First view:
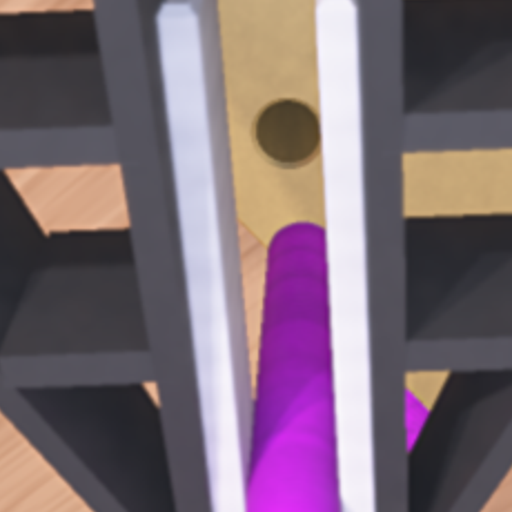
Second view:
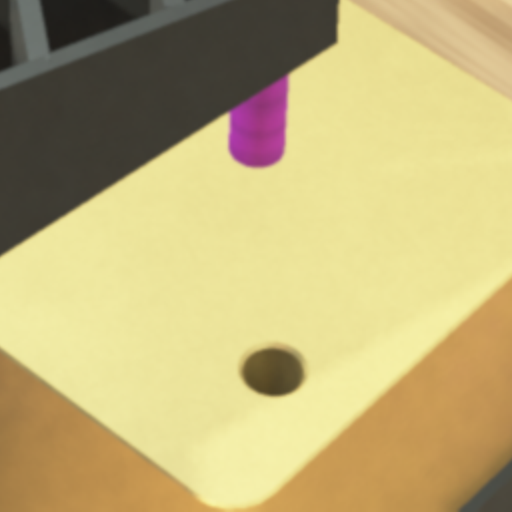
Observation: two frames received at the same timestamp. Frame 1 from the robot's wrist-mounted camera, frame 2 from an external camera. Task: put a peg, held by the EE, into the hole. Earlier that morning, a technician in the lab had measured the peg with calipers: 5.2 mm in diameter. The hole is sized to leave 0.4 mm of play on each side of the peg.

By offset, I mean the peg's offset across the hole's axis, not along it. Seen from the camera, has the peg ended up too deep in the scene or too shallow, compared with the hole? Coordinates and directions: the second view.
Too deep
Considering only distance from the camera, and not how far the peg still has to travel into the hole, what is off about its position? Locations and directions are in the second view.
It is too far from the camera
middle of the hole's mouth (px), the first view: (288, 133)
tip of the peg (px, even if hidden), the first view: (303, 251)
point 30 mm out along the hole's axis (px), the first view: (277, 284)
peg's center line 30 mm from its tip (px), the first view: (294, 489)
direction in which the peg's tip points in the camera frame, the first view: [-0.01, -0.55, 0.83]
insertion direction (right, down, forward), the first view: [-0.01, -0.55, 0.83]
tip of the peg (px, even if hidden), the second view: (256, 151)
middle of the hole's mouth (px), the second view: (273, 369)
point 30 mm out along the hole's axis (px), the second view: (285, 159)
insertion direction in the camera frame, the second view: [0.03, 0.76, 0.65]
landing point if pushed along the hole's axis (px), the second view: (246, 355)
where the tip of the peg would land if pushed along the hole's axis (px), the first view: (308, 109)
